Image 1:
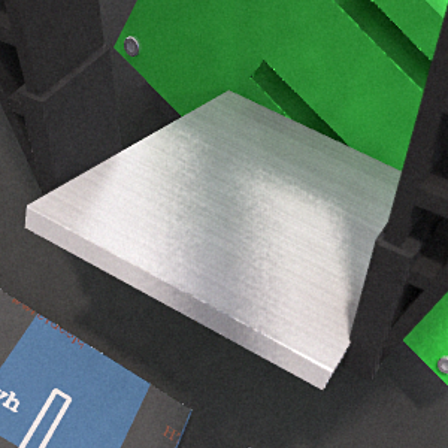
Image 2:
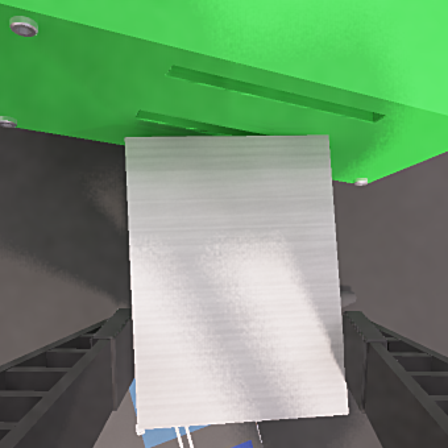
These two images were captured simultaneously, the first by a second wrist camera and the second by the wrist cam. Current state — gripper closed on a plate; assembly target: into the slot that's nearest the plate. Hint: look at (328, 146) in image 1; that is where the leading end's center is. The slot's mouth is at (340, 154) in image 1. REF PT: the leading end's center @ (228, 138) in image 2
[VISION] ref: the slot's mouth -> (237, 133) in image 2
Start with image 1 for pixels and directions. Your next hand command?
Tilt the plate's back end 4° left, pivoting on its leading end. Twist it 19° clockwise, as seen from its back end. Move the plate 3 mm right and 2 mm down in the image. Then guide it straight in.
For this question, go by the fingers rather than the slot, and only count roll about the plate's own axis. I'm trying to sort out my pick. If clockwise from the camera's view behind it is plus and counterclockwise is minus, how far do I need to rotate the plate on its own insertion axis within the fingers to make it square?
-6°
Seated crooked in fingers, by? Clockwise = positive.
+6°
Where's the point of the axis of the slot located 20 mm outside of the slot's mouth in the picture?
(310, 178)
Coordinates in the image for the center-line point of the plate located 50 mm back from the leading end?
(255, 215)
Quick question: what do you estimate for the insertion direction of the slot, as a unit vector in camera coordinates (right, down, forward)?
[0.51, -0.50, 0.70]
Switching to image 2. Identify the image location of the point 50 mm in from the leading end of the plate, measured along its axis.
(237, 294)
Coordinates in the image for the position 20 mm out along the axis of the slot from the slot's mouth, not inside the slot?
(237, 195)
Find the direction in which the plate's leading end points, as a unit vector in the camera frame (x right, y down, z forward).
[-0.06, -1.00, 0.07]
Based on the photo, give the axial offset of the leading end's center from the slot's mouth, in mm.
2 mm
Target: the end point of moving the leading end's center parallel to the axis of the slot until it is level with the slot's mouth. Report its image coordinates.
(228, 131)
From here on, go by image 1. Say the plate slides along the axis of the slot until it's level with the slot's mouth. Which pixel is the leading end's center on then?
(332, 144)
